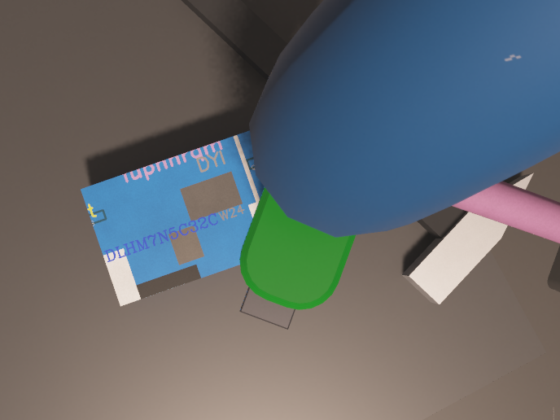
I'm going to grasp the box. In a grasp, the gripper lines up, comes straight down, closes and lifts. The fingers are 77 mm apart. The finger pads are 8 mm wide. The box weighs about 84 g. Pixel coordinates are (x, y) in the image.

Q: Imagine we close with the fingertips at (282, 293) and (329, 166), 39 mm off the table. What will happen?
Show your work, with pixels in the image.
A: Way in: clear.
The fingers overlap it by 2 mm from their tips.
They meet a corner or a slope.
That's too steep for friction to hold.
Answer: It slips out as the fingers close.
